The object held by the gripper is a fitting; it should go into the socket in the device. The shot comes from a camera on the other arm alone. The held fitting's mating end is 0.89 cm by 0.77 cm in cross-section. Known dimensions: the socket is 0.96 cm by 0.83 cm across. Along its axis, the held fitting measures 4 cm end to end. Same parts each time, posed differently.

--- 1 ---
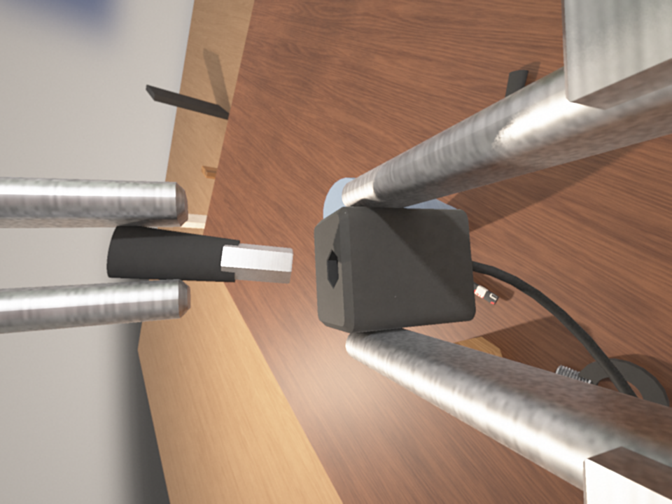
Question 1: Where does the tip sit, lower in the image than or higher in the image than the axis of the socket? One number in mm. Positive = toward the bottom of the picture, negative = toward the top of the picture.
-1.0

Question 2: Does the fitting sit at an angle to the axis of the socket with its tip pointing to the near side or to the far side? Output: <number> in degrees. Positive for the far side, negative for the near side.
-9.9

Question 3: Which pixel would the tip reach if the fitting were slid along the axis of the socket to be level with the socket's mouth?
(330, 264)

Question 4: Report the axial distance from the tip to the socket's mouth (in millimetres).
10.1

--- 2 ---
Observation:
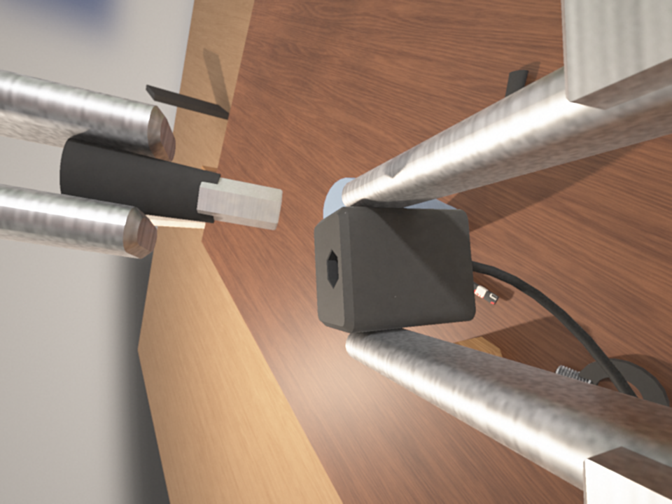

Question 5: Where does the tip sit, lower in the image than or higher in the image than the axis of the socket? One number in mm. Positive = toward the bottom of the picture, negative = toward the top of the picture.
-13.6

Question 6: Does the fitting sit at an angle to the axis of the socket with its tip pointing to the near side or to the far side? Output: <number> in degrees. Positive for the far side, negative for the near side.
-6.4

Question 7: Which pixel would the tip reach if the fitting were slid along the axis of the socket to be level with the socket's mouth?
(342, 211)

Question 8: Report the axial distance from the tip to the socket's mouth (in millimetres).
14.6

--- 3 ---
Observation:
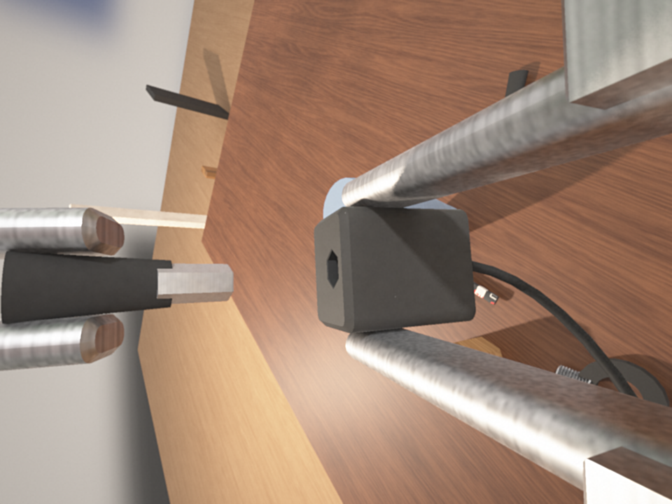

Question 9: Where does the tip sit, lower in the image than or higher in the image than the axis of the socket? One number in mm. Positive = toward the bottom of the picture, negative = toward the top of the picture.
2.3

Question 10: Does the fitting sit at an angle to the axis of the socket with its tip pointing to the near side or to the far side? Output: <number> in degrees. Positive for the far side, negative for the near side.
15.5

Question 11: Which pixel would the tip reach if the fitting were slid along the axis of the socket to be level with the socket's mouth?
(326, 278)

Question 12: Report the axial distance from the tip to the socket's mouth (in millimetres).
24.7

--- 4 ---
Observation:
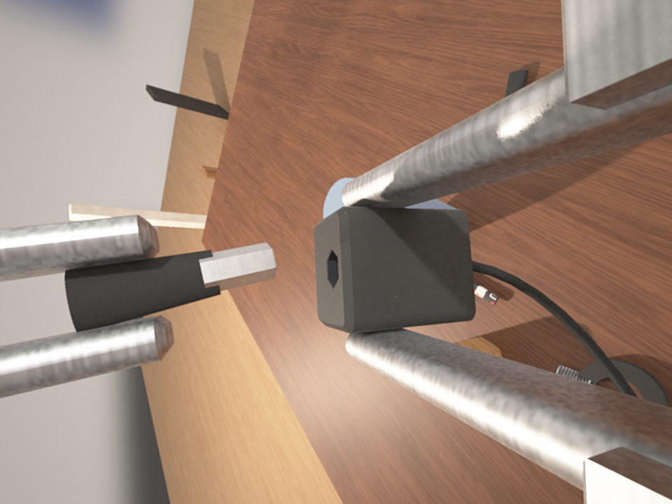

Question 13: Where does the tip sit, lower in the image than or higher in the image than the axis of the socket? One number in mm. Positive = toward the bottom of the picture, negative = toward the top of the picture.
-2.5

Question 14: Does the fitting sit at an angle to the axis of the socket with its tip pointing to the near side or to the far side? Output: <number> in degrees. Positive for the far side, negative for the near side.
4.0

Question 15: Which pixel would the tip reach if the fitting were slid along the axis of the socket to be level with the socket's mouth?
(330, 258)

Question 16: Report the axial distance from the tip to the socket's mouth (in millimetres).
15.0
